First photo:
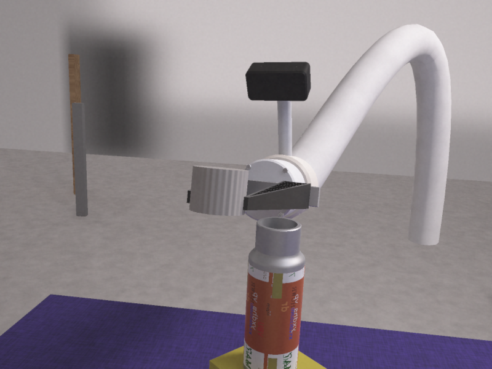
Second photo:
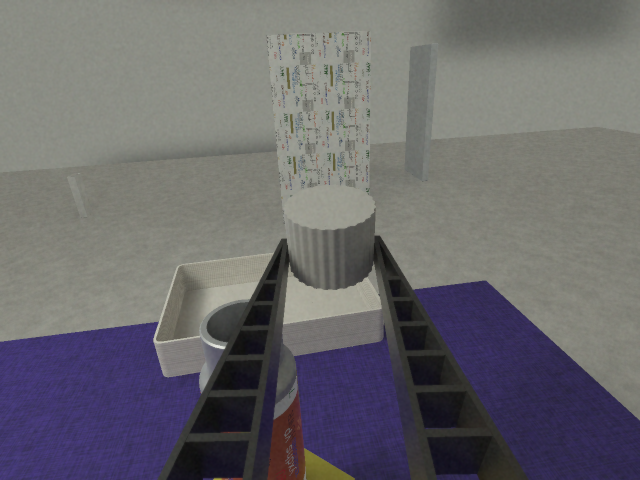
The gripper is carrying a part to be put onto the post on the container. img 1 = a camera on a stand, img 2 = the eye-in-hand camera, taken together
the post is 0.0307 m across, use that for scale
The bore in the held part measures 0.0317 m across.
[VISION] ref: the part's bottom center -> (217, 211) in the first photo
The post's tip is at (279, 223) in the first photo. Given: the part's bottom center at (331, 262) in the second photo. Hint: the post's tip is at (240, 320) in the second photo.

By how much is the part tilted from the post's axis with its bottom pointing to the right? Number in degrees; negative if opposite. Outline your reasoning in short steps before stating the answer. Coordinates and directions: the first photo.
Bottom at (217, 211)
20 mm back along its center line: (219, 180)
If it were straight, that would be at (218, 181)
The difference has a component of 1.4 px to the right
At about 1.57 px/mm, that's 1.4 / 1.57 = 0.9 mm
Its top leans asin(0.9 / 20) = 3° that way, so its bottom points to the left
Answer: -3

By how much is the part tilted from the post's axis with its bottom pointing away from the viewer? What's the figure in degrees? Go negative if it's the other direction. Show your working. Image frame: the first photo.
If it were straight, the part would be seen about 74° from end-on
It's seen about 83° from end-on
Its top leans 83 - 74 = 9° away from the viewer, so its bottom points toward the viewer
Answer: -9

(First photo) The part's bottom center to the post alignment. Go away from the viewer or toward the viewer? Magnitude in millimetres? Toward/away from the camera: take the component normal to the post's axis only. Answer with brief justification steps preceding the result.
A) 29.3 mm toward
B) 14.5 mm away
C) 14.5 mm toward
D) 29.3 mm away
The first photo: bottom at (217, 211), post at (279, 223)
The second photo: bottom at (331, 262), post at (240, 320)
Let g be the gap along the axis, d the offset away from the first photo's camera, and s the offset to the right in the first photo
s ≈ -41.3 mm
In the first photo it looks 4.7 mm out along the axis: 0.95 g + 0.3 d + 0.02 s = 4.7
In the second photo it looks 16.5 mm out along the axis: 0.82 g - 0.58 d + 0.01 s = 16.5
Solving: g = 10.4 mm, d = -14.5 mm
Answer: B

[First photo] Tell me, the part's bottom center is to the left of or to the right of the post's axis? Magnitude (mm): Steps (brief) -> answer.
Bottom at (217, 211), post at (279, 223)
Gap along the axis ≈ 10.5 mm
Pushed straight on, it lands at (216, 227)
Its miss has a component of 62.2 px to the left
Scale that way ≈ 1.51 px/mm
Offset = 62.2 / 1.51 = 41.2 mm
Answer: 41.2 mm left
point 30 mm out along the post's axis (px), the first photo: (281, 180)
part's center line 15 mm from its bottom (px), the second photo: (330, 233)
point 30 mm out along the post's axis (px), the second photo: (228, 250)
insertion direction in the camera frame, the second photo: [0.05, 0.91, 0.42]
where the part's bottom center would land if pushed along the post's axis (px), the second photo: (332, 283)

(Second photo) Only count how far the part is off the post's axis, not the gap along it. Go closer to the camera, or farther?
Closer.

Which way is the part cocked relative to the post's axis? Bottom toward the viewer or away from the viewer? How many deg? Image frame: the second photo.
10° away

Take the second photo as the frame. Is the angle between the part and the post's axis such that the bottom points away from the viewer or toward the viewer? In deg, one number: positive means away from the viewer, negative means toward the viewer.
10
